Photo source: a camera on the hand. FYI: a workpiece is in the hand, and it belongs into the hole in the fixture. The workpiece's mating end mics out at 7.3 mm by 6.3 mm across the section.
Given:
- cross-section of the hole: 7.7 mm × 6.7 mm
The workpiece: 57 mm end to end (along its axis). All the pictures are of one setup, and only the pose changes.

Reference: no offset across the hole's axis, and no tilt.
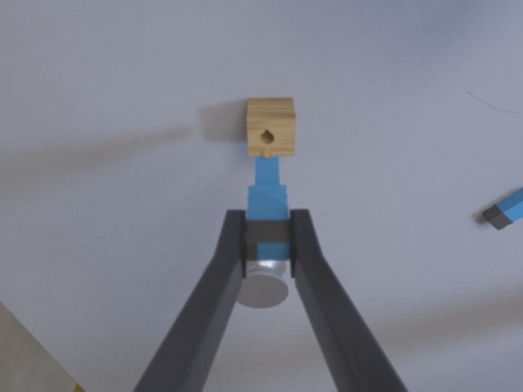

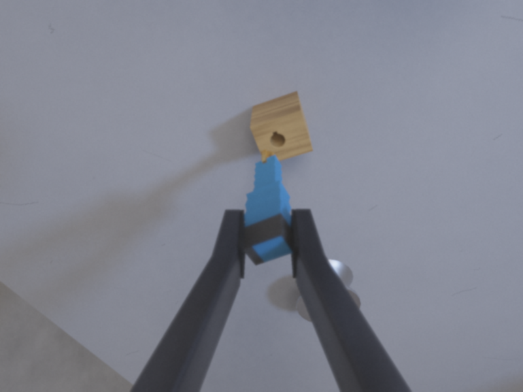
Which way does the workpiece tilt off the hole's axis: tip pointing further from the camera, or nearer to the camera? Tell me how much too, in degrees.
1° nearer

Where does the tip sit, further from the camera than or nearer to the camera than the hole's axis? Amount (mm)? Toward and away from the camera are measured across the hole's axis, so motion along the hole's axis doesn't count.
6.3 mm further

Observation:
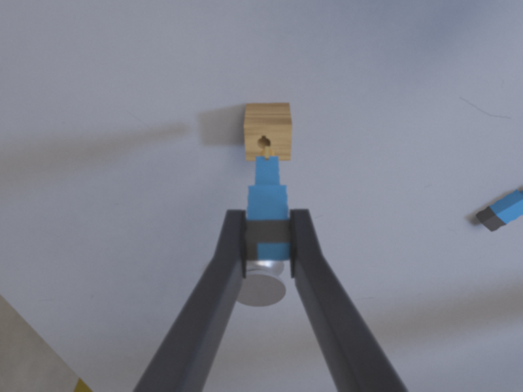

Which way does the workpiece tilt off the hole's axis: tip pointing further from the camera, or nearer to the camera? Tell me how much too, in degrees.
1° further

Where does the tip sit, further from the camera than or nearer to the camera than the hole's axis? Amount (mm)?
4.2 mm nearer

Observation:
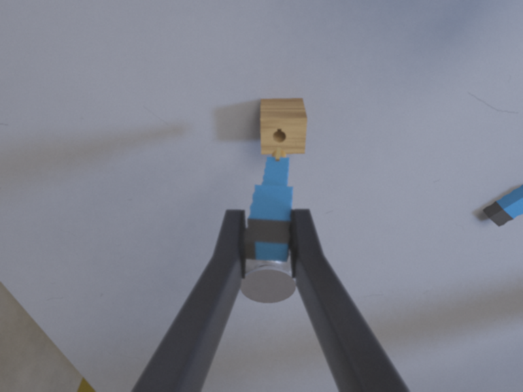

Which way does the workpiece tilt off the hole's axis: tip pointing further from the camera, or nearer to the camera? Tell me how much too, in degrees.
1° further

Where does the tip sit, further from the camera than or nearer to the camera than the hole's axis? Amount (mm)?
3.1 mm nearer

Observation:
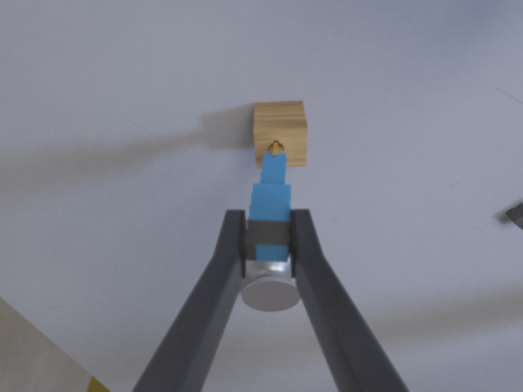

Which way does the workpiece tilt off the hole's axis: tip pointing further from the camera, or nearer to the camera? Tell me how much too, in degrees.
1° further

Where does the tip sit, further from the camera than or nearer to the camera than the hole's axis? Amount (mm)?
0.1 mm further

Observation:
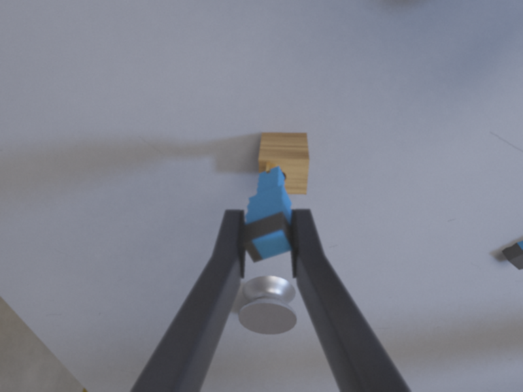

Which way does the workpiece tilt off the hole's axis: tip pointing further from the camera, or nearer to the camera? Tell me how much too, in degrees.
10° further

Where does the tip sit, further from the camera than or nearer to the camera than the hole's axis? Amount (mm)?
4.6 mm nearer

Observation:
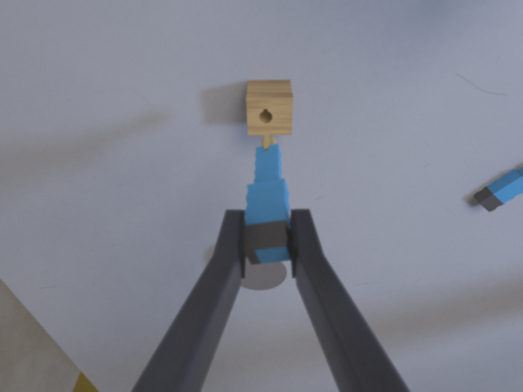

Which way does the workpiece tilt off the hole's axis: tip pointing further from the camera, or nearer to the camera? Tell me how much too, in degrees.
9° nearer

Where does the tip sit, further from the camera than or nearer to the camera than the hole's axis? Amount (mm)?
2.5 mm nearer

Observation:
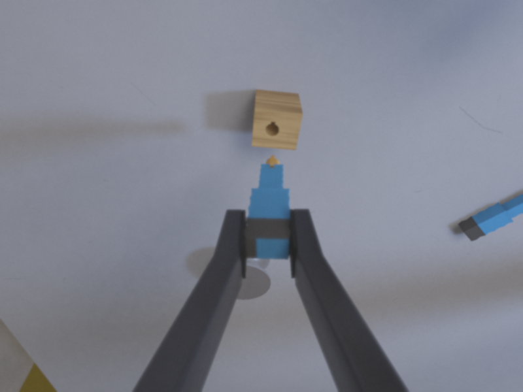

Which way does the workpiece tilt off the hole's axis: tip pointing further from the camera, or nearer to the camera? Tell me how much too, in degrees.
6° further

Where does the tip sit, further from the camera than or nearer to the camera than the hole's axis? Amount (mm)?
6.0 mm further
